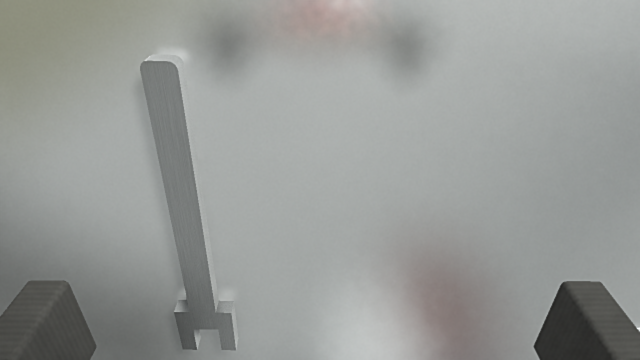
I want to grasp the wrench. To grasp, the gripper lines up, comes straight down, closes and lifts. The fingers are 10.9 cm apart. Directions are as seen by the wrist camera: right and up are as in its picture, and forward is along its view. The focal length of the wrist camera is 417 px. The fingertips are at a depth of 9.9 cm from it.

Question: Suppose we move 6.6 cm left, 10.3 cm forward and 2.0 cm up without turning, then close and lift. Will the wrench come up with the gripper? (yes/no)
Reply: yes

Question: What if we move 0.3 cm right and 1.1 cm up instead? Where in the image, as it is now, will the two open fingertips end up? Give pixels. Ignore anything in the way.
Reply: (99, 268) and (559, 268)

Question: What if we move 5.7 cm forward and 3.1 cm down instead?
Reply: (171, 348) and (463, 348)
